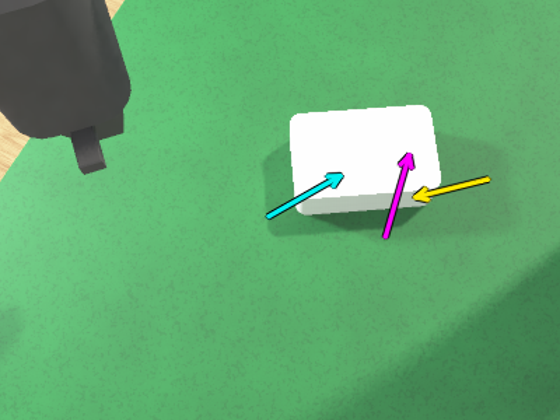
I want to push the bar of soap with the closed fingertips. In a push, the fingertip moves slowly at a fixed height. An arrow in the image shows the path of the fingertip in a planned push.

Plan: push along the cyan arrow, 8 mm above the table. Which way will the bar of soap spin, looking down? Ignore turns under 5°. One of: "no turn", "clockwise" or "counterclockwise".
no turn
